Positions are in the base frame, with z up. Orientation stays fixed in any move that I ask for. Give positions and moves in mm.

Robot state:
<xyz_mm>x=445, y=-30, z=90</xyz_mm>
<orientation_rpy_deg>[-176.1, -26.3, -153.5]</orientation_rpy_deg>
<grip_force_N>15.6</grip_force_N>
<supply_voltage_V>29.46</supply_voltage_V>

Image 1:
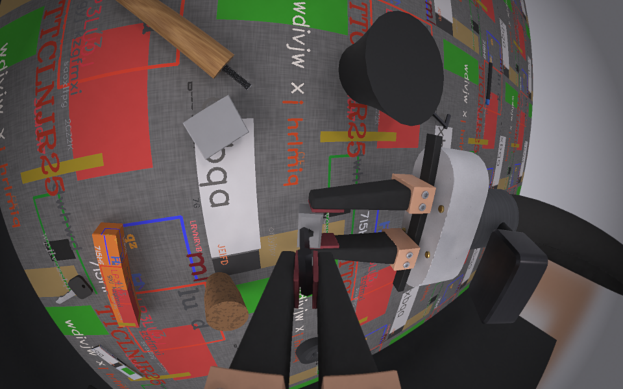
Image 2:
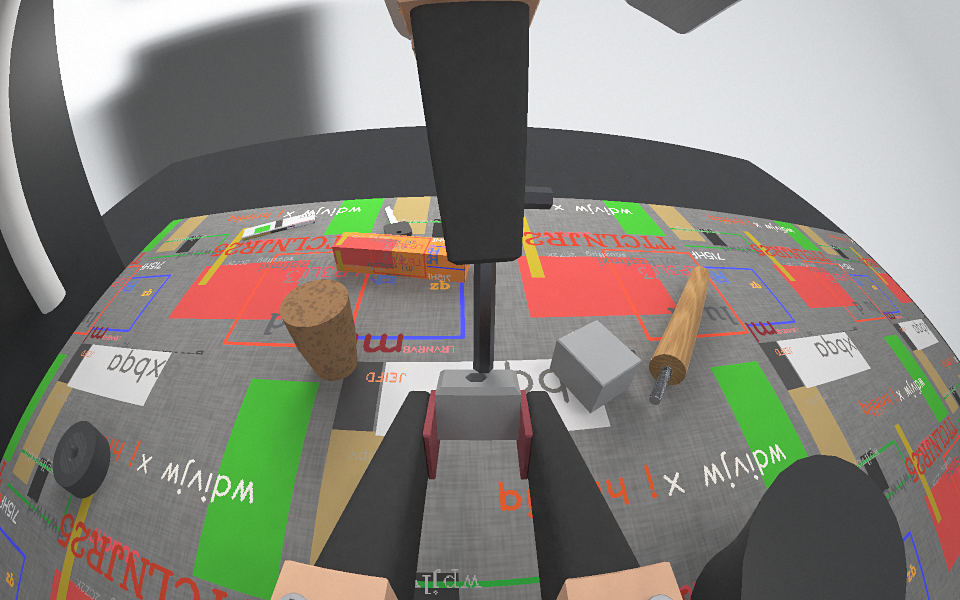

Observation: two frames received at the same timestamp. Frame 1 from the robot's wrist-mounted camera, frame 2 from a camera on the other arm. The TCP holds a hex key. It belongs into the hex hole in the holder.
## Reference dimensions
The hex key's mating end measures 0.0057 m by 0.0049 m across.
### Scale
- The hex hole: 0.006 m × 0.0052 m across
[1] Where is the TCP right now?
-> x=445, y=-30, z=90
